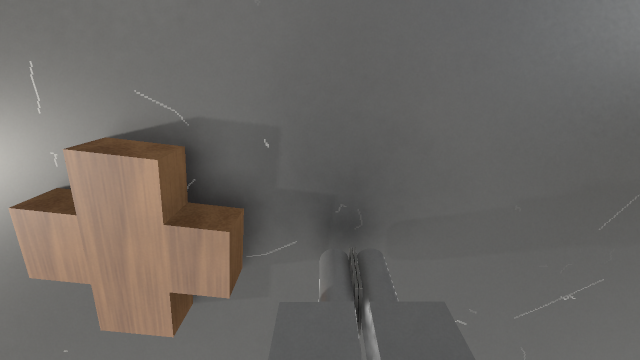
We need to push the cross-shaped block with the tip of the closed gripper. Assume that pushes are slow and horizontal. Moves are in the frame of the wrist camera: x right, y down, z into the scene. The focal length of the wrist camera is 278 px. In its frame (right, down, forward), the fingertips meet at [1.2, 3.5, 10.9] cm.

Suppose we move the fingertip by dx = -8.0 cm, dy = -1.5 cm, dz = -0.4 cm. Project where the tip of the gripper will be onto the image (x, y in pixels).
[141, 233]

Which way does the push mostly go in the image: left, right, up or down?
left

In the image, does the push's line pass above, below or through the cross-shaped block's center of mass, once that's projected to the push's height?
Above it

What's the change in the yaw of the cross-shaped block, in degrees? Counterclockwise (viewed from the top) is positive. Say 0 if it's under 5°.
13

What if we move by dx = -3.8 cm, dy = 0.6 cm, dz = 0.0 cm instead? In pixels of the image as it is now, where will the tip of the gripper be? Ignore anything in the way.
[255, 283]
